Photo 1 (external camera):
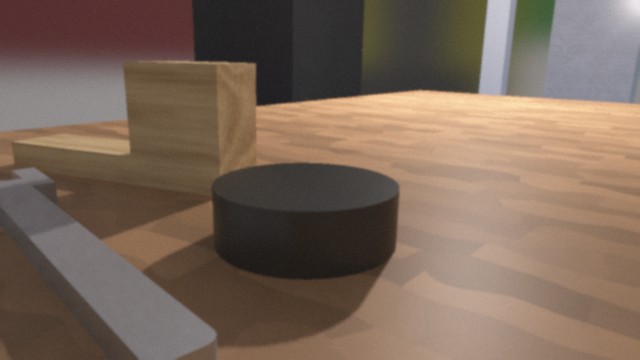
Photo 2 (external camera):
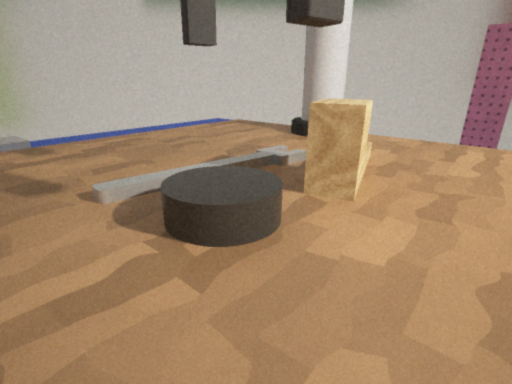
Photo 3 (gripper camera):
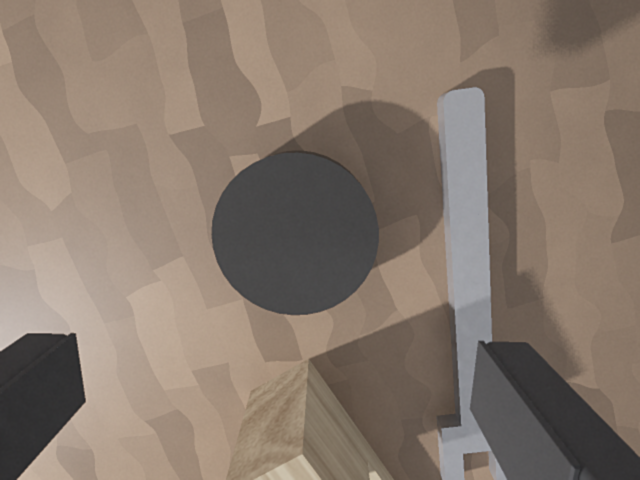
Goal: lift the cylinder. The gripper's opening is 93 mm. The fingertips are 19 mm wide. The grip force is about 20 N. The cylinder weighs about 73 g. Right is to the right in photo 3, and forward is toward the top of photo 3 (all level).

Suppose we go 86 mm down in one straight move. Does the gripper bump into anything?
No.
